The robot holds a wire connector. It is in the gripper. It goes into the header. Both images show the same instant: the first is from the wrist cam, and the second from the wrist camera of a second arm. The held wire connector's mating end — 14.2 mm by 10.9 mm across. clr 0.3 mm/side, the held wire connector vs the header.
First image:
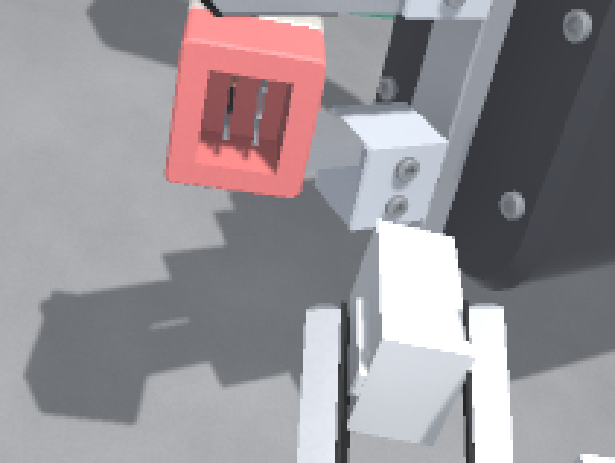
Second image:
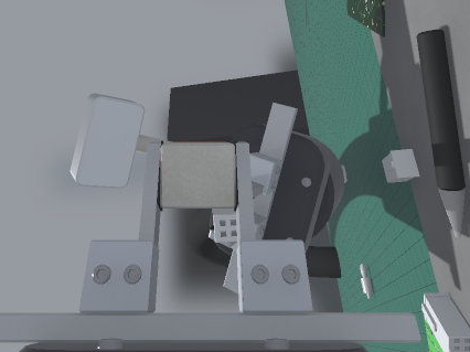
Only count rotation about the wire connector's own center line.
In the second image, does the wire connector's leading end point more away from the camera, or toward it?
toward

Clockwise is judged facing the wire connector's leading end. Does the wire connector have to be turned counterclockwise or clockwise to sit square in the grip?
clockwise

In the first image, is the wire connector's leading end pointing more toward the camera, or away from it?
away
